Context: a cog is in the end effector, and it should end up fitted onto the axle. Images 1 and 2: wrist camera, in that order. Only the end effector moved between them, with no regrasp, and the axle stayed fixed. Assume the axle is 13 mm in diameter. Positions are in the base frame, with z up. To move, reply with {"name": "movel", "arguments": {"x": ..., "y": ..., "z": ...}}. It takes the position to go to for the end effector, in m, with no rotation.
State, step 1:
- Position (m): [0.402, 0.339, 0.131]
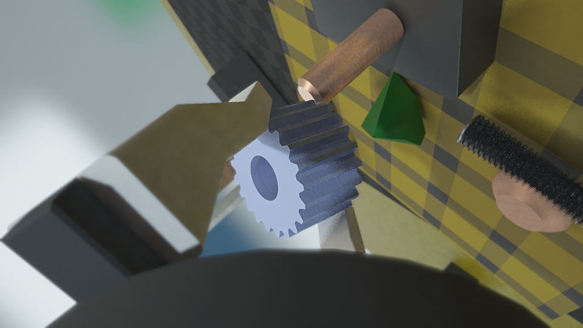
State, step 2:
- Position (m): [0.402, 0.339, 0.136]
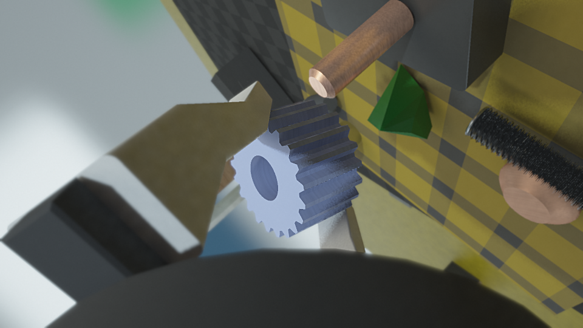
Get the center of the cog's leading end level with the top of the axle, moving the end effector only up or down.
{"name": "movel", "arguments": {"x": 0.402, "y": 0.339, "z": 0.119}}

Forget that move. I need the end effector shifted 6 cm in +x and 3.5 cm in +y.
{"name": "movel", "arguments": {"x": 0.462, "y": 0.374, "z": 0.136}}

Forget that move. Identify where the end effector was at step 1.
[0.402, 0.339, 0.131]
